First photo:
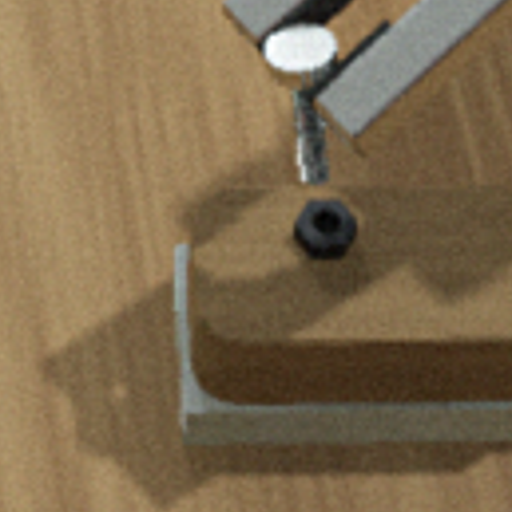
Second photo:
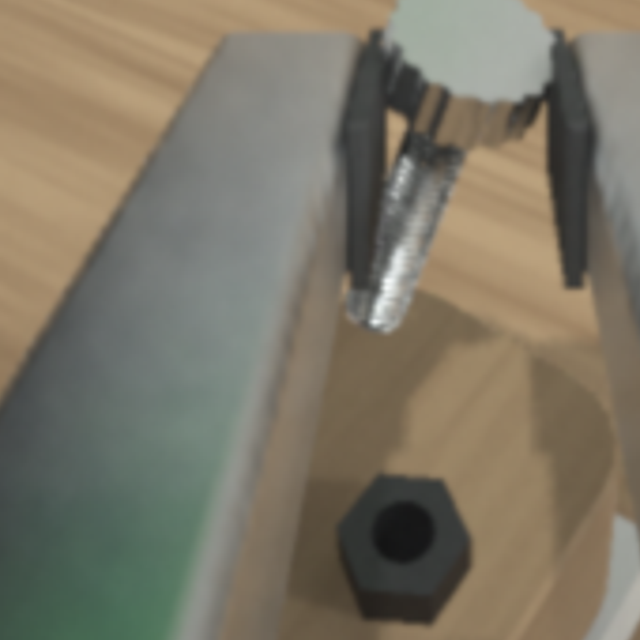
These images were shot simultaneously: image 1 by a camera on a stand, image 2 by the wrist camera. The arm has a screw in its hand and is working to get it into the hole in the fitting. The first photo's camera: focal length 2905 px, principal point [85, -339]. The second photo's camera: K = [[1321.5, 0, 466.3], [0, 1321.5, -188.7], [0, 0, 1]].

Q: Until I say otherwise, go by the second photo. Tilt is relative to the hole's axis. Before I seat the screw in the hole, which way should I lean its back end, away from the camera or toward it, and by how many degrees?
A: Away from the camera, by 2 degrees.

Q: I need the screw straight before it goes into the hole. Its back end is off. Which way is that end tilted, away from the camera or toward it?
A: Toward the camera.

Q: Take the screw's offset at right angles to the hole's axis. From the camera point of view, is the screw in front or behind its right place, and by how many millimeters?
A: Behind, 7 mm

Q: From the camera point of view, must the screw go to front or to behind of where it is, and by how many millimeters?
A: To front, 7 mm

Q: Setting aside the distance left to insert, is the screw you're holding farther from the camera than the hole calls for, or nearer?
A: Farther

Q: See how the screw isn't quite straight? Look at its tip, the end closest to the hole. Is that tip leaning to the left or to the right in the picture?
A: Left

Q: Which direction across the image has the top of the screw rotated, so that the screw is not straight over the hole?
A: Right

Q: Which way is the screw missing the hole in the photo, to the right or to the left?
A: It's missing it to the left.
